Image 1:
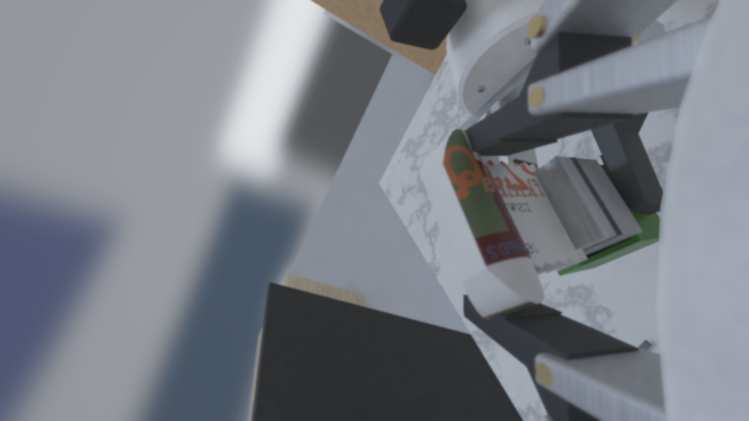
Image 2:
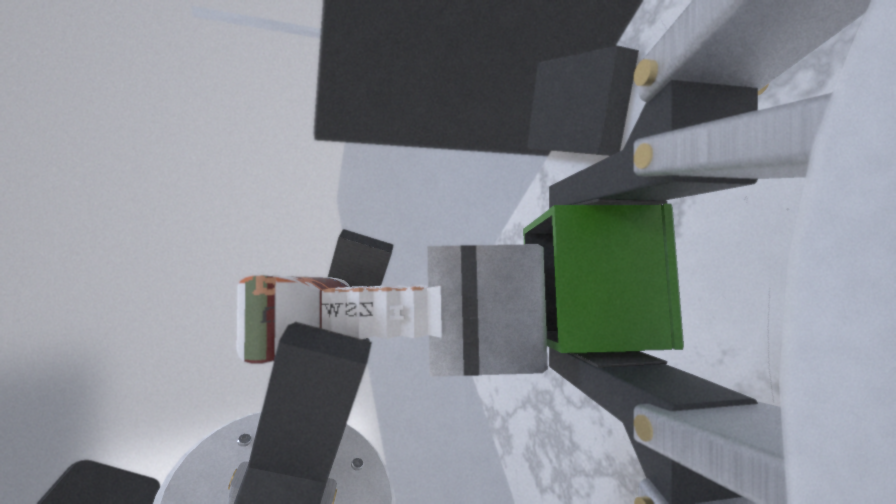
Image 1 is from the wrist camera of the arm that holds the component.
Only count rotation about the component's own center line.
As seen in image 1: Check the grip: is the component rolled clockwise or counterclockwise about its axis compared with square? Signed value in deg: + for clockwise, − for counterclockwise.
-28.0

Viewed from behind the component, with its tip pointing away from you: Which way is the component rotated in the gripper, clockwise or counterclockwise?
counterclockwise

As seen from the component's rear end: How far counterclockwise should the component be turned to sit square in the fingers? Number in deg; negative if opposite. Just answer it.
-28.0
